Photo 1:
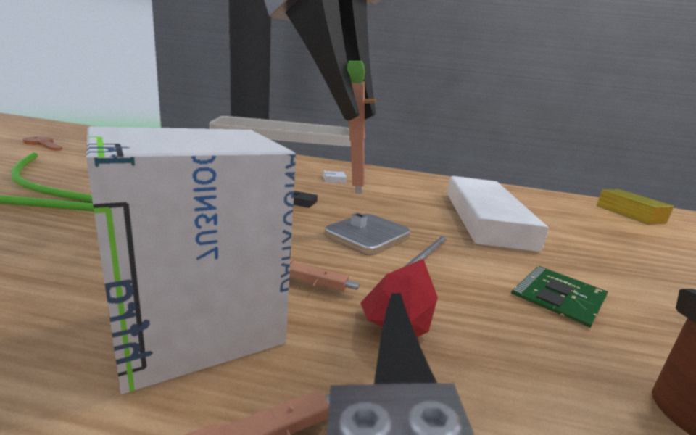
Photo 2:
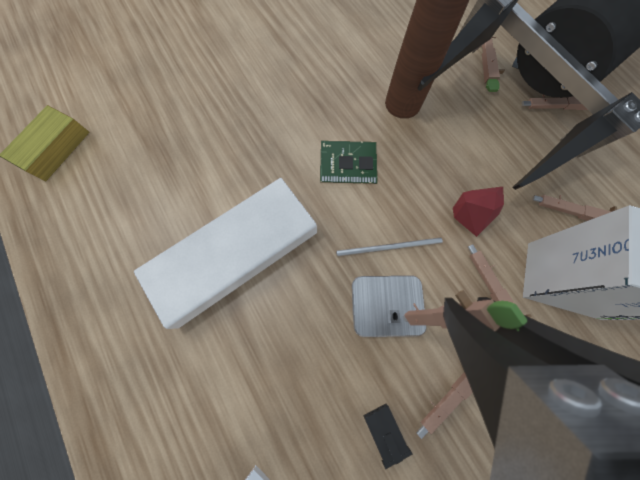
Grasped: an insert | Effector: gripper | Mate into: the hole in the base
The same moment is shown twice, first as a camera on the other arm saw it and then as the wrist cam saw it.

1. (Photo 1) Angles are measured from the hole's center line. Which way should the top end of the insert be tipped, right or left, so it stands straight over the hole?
It should be tipped right.
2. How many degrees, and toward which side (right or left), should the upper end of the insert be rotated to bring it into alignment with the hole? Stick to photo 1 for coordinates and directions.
7.2° to the right
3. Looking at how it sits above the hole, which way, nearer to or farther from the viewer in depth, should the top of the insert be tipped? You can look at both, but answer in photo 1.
Away from the viewer
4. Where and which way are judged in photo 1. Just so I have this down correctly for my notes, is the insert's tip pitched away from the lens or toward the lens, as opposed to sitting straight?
Away
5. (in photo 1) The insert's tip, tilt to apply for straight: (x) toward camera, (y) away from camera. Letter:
x
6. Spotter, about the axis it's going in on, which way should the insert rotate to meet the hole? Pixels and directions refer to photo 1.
Clockwise
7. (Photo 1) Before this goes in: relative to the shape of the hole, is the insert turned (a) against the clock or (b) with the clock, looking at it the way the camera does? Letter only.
a
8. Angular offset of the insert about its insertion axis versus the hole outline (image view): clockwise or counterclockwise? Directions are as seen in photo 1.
counterclockwise
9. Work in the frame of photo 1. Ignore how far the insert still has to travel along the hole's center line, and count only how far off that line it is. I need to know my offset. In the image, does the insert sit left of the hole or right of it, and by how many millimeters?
Left of it, 2 mm
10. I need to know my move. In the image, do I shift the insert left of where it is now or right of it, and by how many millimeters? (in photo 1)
Right of it, 2 mm
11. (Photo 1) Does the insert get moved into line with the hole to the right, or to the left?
right
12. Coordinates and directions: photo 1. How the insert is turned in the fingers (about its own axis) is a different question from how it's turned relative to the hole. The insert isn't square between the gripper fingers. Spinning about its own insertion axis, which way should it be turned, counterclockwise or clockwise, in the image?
clockwise
